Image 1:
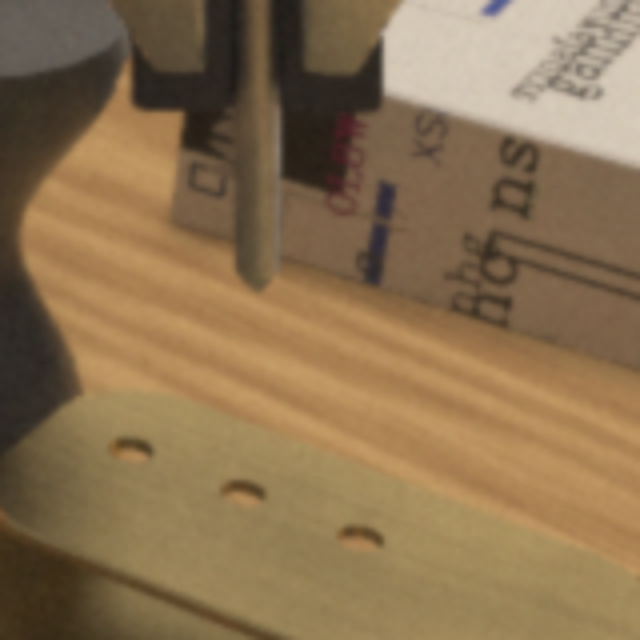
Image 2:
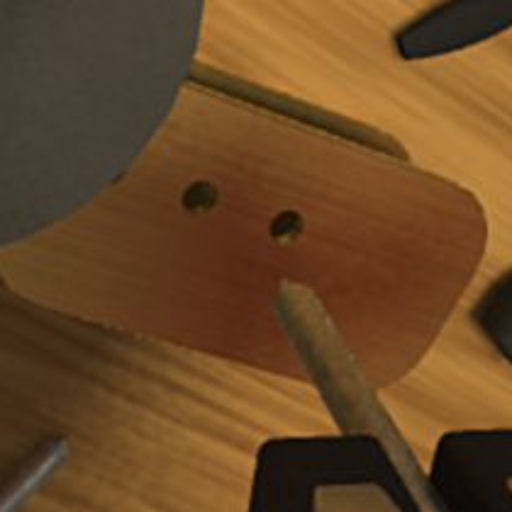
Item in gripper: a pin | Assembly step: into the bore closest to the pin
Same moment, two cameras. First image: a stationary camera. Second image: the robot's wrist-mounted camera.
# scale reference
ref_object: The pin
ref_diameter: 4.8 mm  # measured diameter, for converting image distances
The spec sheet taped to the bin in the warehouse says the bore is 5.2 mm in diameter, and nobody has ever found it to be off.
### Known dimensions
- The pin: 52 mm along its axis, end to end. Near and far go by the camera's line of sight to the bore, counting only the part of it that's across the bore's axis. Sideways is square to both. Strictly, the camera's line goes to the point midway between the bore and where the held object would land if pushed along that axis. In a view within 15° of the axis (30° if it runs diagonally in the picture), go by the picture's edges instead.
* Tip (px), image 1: (257, 290)
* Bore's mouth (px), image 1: (243, 492)
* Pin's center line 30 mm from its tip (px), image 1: (256, 55)
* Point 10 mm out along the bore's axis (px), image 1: (254, 417)
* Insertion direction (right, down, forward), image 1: [-0.02, 0.87, 0.49]
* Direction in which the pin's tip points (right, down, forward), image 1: [0.11, 0.83, 0.55]
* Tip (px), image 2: (284, 284)
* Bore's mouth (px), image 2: (200, 197)
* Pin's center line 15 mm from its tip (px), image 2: (344, 389)
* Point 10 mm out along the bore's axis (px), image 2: (234, 237)
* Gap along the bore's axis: 24 mm
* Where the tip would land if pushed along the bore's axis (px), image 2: (190, 178)
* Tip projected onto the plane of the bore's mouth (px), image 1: (230, 476)

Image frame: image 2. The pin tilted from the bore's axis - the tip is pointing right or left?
Right

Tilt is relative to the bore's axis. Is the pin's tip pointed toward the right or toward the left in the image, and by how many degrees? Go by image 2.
Toward the right, 9°

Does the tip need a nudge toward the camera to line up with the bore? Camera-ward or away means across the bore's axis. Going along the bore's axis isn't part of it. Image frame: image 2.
No

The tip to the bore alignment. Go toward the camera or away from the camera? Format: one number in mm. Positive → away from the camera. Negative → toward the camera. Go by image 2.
3

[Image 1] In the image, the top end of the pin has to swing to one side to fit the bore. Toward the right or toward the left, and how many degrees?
Toward the right, 7°

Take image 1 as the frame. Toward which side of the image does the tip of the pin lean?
Right
